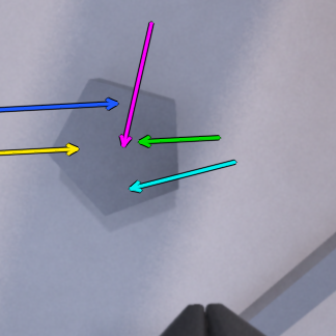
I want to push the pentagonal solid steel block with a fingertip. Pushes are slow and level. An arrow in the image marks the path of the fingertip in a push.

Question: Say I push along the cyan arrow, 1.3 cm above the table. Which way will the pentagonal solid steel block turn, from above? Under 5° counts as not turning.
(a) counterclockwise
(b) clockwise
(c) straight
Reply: b
